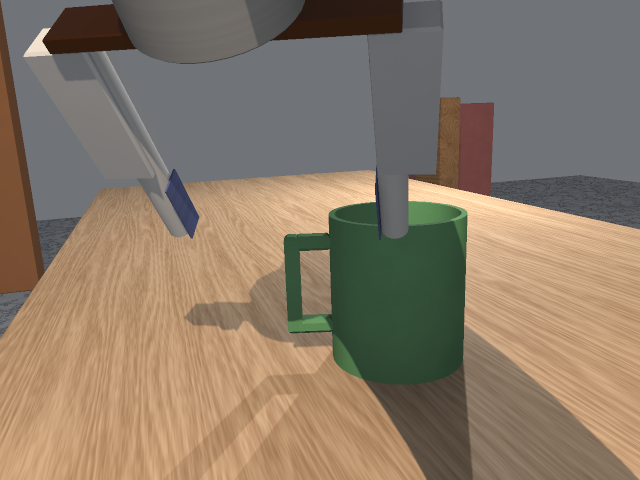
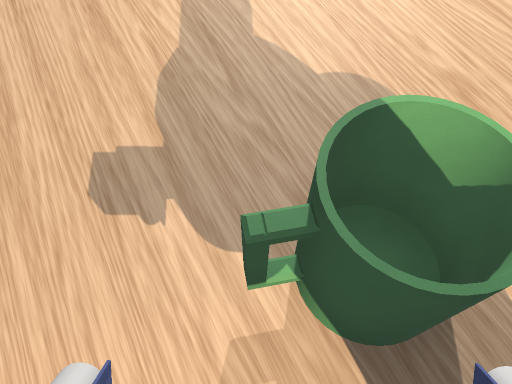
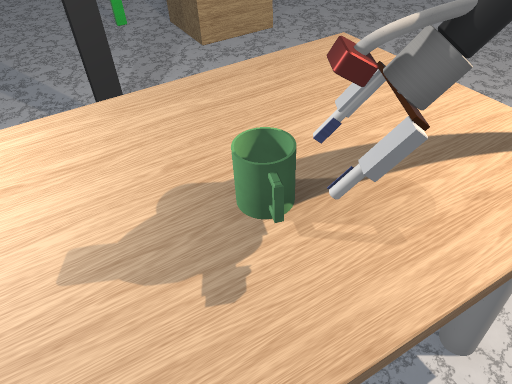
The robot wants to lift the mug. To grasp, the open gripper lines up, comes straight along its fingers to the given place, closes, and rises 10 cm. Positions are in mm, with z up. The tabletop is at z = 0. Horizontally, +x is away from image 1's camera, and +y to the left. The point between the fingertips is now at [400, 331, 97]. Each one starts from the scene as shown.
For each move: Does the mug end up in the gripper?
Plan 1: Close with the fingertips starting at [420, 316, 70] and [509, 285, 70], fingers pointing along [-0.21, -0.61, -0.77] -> Yes
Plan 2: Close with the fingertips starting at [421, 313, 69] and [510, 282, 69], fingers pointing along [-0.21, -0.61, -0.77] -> Yes
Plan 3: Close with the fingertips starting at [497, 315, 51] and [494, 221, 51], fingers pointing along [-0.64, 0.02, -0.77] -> No
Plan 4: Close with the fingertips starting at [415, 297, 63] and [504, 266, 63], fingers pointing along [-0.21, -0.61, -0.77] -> Yes
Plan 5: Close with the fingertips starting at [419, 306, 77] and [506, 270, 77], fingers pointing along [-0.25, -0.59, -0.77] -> Yes
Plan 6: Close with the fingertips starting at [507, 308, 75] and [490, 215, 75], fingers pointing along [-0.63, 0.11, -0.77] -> No
